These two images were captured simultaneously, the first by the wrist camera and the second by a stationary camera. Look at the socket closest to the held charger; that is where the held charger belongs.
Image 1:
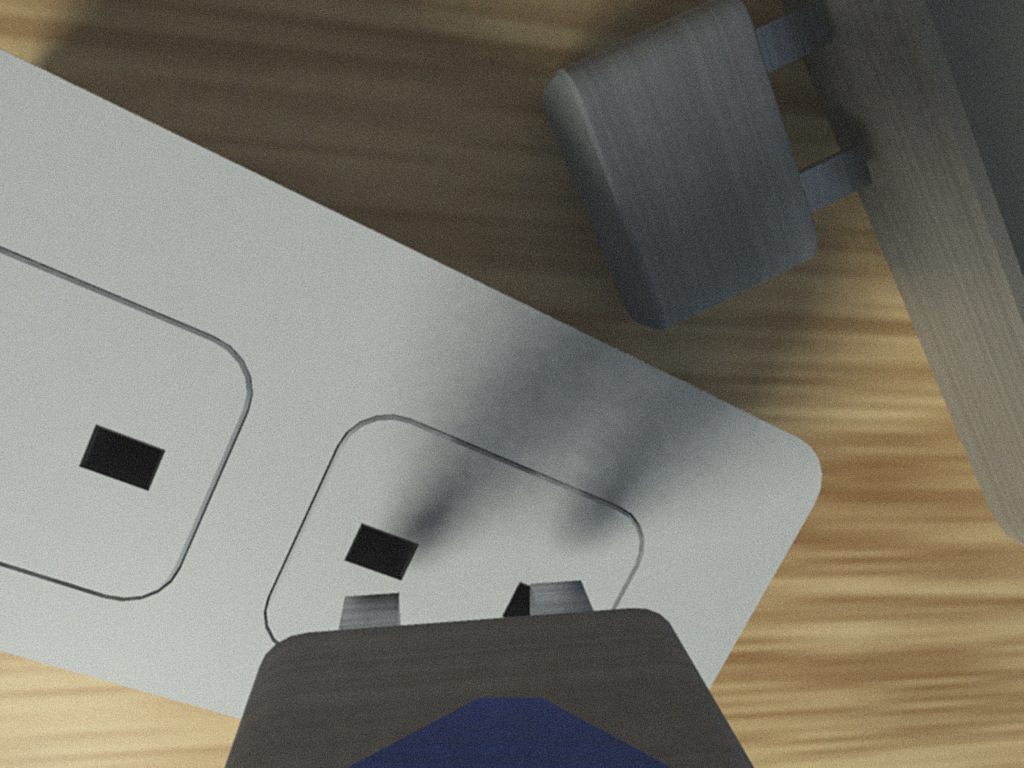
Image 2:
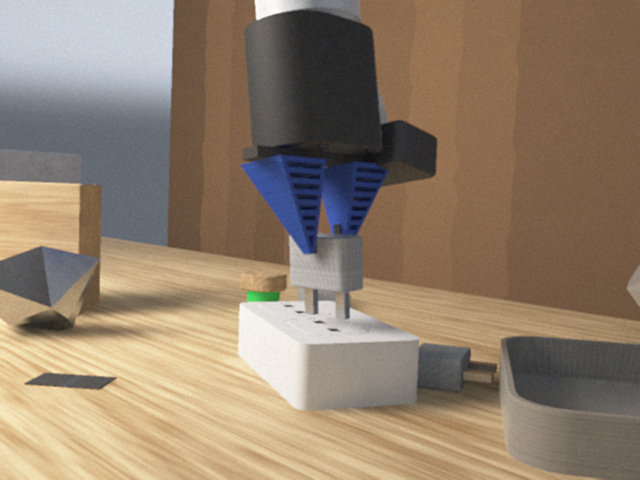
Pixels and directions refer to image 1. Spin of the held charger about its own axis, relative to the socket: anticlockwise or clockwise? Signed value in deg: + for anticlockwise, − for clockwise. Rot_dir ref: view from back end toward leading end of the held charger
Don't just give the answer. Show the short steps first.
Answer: Across its leading end, its midline runs from (346, 608) to (579, 591)
Matched to the socket, that would run from (355, 561) to (566, 635)
So it's rolled about 26° anticlockwise
=> 26
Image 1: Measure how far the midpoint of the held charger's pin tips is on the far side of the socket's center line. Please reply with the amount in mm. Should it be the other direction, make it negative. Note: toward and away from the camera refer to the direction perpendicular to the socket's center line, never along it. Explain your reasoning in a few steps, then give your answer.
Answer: Image 1: leading end at (465, 600), socket at (461, 581)
Image 2: leading end at (327, 316), socket at (326, 325)
Let g be the gap along the axis, d the offset away from image 1's camera, and s the offset to the right in image 1
s ≈ 0.1 mm
In image 1 it looks 2.3 mm out along the axis: 0.49 g + 0.87 d = 2.3
In image 2 it looks 4.8 mm out along the axis: 0.98 g - 0.15 d - 0.11 s = 4.8
Solving: g = 4.9 mm, d = -0.1 mm
=> -0.1
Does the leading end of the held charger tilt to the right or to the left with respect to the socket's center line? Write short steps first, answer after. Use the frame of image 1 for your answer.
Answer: Leading end at (465, 600)
10 mm back along its center line: (471, 655)
If it were straight, that would be at (474, 650)
The difference has a component of 3.4 px to the left
At about 9.47 px/mm, that's 3.4 / 9.47 = 0.4 mm
Its back end leans asin(0.4 / 10) = 2° that way, so its leading end points to the right
=> right
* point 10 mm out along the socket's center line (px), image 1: (469, 625)
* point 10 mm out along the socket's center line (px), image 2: (327, 306)
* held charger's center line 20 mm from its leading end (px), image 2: (326, 278)
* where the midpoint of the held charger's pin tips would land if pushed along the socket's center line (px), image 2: (326, 325)
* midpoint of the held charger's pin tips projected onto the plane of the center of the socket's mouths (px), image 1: (462, 579)
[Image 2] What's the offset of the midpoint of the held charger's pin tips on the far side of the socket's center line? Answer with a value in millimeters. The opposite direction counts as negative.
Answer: 0.1
